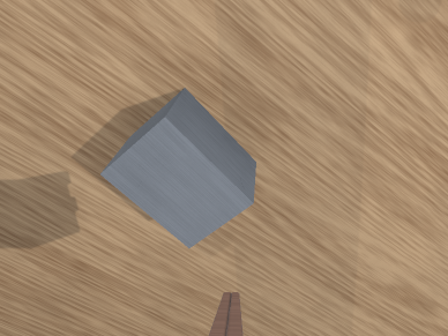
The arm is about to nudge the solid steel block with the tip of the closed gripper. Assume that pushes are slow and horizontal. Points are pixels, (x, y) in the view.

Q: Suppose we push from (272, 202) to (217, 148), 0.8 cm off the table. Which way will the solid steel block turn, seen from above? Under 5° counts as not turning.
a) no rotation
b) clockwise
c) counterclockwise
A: c
